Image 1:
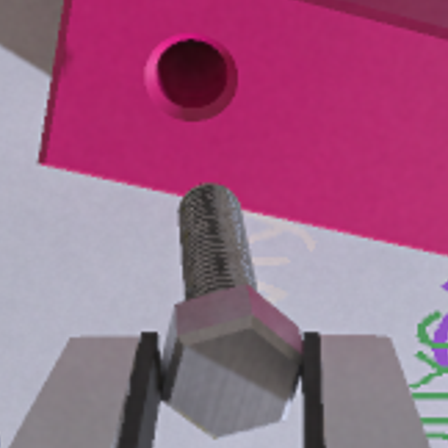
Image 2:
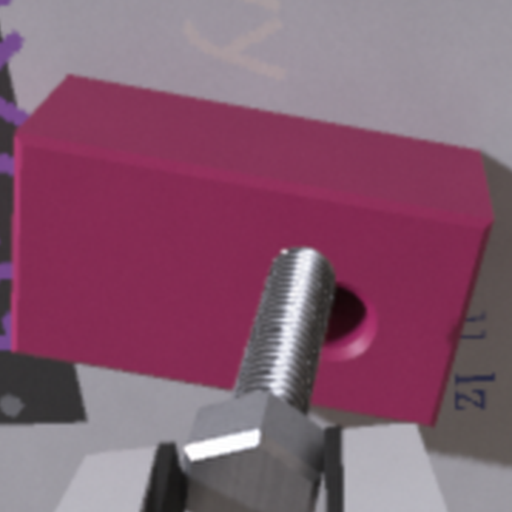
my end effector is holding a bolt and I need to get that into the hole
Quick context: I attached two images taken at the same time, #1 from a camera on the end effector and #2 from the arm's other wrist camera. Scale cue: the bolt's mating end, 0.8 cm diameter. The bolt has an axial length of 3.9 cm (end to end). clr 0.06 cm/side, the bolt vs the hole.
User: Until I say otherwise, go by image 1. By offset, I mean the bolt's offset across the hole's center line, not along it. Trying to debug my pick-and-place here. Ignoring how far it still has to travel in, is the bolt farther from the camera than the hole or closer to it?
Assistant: Farther

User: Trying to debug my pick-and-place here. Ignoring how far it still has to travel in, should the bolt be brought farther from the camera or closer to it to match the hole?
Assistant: Closer

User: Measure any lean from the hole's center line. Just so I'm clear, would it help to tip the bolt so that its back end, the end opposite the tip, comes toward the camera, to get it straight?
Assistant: No

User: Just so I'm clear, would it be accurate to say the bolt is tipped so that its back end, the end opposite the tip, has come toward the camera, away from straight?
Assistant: Yes

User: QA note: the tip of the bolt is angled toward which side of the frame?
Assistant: Left

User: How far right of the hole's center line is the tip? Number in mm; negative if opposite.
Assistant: 2.7

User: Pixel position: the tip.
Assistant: (209, 210)

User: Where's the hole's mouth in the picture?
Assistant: (191, 78)

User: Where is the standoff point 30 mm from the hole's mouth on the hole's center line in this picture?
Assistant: (185, 193)

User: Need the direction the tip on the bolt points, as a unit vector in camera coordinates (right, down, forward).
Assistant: [-0.10, -0.53, 0.84]

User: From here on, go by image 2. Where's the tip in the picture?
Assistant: (302, 275)

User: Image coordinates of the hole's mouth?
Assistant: (332, 322)

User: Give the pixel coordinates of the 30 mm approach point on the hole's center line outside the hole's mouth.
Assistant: (320, 446)

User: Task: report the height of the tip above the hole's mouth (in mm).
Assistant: 12.0 mm

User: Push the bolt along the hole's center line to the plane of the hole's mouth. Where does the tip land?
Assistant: (309, 235)

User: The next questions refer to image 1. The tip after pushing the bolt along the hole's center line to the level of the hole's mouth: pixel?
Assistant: (209, 166)
